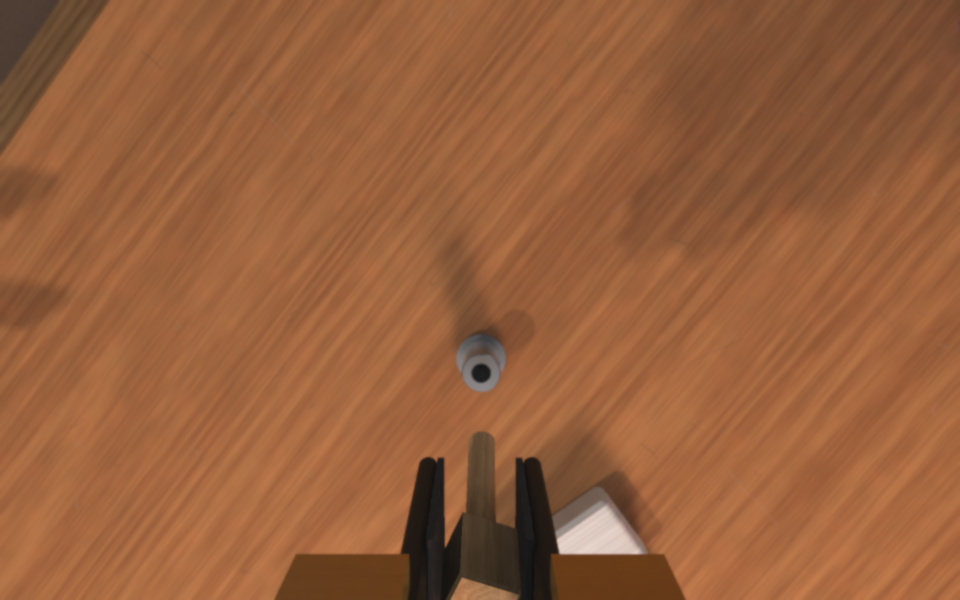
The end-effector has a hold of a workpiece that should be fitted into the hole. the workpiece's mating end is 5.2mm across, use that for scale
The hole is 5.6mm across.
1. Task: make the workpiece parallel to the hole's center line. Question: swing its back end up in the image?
Yes
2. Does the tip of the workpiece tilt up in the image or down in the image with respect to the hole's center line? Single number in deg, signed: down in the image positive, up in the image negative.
-18.5
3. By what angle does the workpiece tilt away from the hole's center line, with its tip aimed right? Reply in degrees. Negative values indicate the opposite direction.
0.7
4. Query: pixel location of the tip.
(481,442)
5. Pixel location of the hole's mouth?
(481,373)
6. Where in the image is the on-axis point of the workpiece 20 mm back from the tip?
(480,510)
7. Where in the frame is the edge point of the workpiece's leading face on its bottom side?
(481,452)
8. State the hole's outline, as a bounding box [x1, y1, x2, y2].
[471, 363, 491, 383]
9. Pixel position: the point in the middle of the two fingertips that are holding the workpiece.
(480,513)
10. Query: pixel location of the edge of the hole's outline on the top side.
(481,363)
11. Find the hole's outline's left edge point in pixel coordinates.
(471,373)
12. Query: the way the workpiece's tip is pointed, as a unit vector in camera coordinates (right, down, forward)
[0.01, -0.43, 0.90]
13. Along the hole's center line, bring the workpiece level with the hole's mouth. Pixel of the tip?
(481,373)
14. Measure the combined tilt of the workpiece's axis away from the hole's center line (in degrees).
18.5
